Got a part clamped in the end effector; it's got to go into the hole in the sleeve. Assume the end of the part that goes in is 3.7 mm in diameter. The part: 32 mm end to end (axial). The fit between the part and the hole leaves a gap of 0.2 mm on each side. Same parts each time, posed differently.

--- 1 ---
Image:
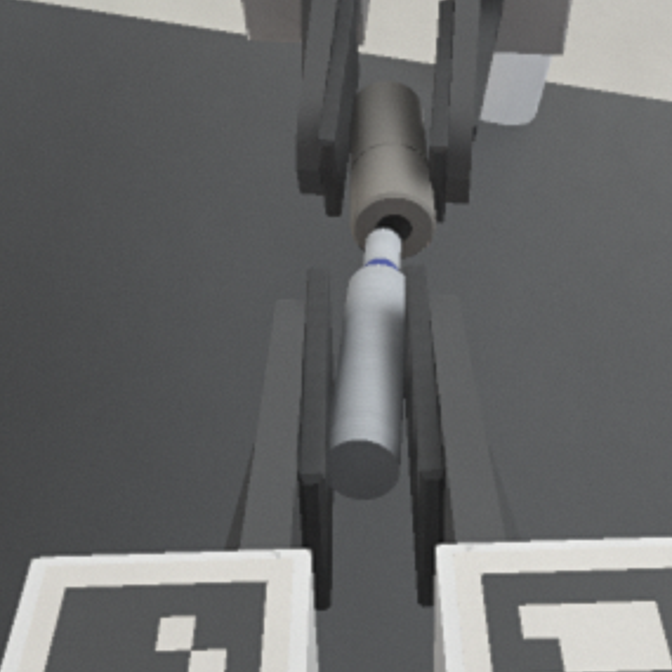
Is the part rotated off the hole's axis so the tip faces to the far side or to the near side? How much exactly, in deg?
Far side, 7°
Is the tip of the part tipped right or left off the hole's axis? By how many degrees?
Right, 5°
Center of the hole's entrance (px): (393,229)
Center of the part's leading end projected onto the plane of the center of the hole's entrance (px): (382,224)

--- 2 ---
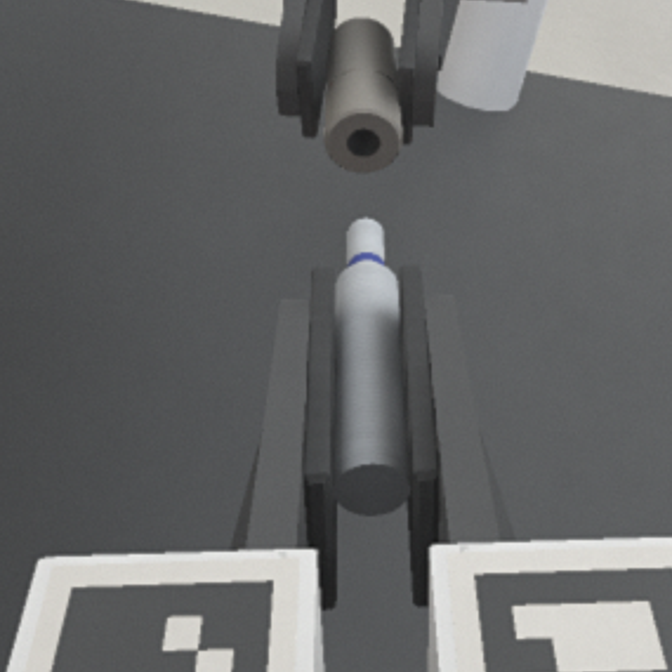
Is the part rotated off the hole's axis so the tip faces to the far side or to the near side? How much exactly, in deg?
0°
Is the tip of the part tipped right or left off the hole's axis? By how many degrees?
0°
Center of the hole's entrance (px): (363,143)
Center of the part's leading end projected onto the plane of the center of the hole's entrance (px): (363,143)

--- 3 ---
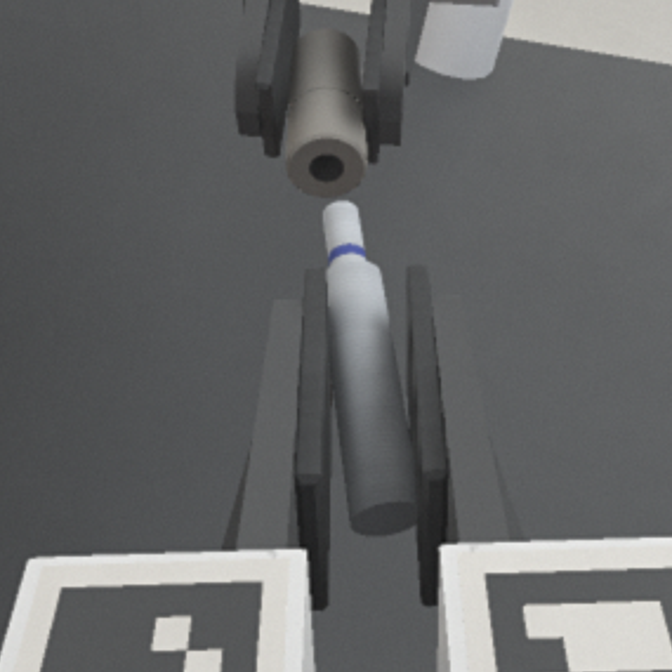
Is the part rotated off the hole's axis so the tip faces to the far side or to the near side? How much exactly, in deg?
Near side, 11°
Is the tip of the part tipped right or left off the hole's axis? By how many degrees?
Left, 6°
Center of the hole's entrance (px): (326,168)
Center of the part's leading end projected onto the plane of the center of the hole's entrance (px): (338,144)

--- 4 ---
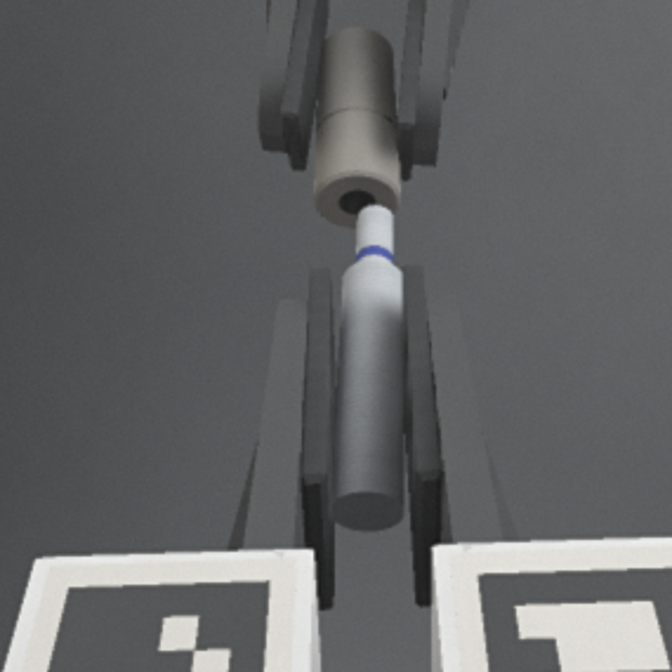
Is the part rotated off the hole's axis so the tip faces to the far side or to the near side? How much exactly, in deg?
Far side, 3°
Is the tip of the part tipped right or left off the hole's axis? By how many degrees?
Right, 2°
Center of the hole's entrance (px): (357,202)
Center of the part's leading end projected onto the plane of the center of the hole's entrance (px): (375,197)

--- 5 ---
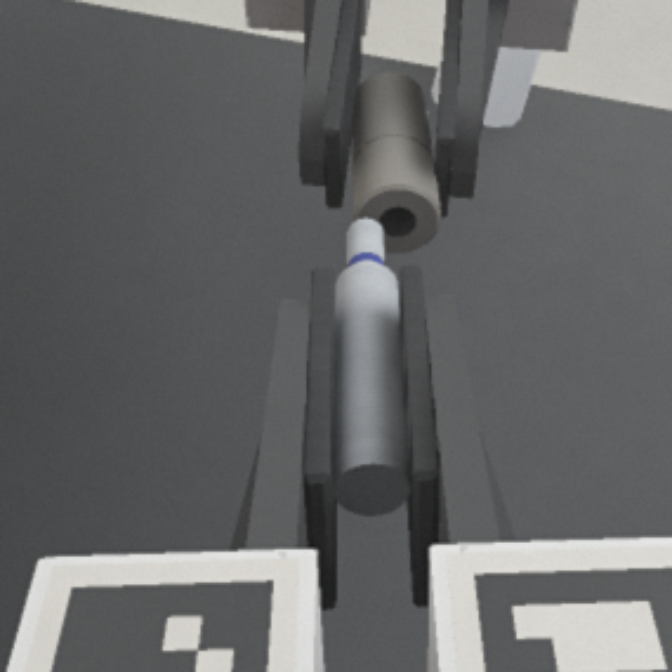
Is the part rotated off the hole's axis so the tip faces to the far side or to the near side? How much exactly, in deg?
0°
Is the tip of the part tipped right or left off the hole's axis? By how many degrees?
0°
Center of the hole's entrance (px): (397,222)
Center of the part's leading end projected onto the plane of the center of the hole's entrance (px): (365,223)

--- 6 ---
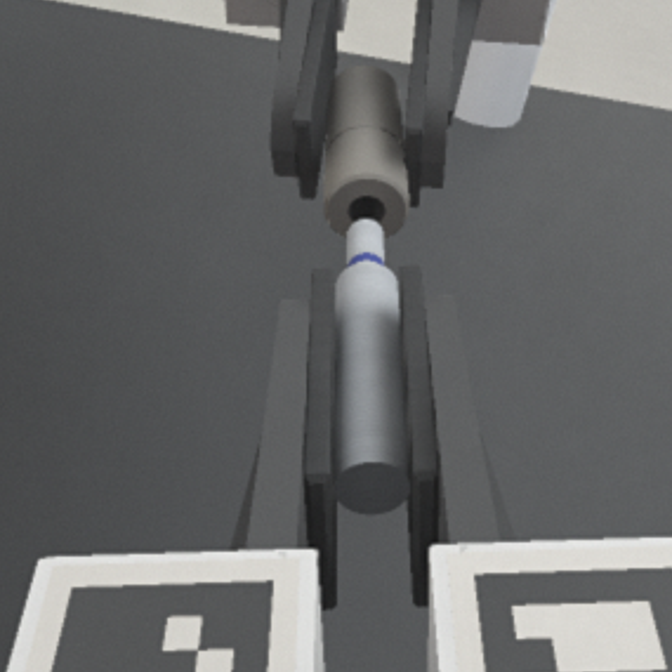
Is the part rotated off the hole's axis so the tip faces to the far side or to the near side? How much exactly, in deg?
0°
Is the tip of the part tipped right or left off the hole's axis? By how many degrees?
0°
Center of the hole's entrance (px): (366,210)
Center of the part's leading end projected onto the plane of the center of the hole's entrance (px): (364,211)
